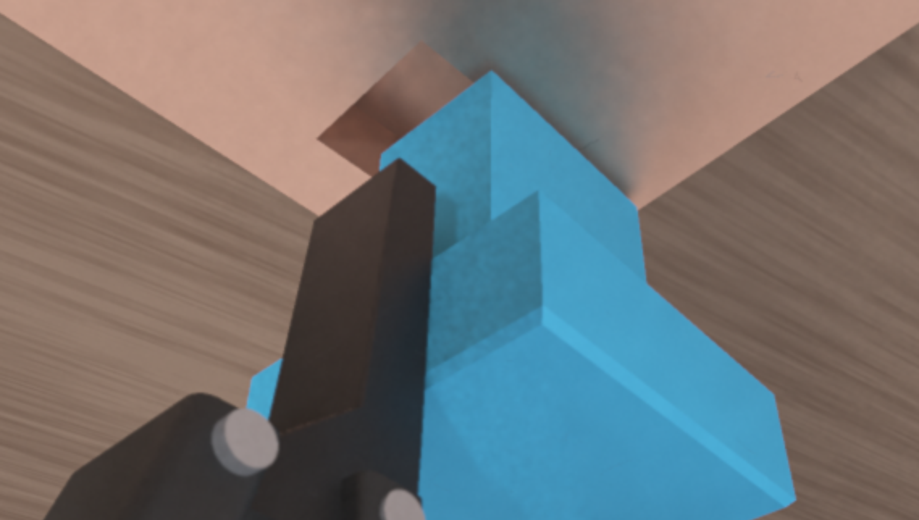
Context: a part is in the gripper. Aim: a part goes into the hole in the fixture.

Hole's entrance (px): x=458, y=160
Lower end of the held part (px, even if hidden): x=512, y=175
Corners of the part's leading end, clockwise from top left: x=393, y=149, x=490, y=75, x=625, y=200, x=530, y=258
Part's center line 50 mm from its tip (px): x=517, y=467
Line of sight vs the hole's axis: 41 degrees
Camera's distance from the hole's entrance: 14.8 cm
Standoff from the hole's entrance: 0.1 mm
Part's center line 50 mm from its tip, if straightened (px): x=517, y=467
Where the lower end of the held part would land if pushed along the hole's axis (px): x=512, y=174
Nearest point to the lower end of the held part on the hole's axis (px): x=458, y=161

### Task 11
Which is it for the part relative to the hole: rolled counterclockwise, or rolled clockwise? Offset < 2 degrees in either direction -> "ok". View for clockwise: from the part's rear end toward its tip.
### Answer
Clockwise

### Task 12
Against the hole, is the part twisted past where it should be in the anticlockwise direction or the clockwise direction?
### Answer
clockwise

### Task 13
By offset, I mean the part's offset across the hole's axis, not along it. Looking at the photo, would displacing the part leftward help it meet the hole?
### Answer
Yes

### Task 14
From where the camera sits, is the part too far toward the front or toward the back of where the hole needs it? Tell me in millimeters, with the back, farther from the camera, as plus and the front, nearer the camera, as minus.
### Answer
+2.6 mm

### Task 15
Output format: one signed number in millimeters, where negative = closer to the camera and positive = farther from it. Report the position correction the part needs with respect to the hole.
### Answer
-2.6

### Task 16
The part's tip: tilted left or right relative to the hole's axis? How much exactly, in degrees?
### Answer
0 degrees
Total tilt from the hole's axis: 0 degrees
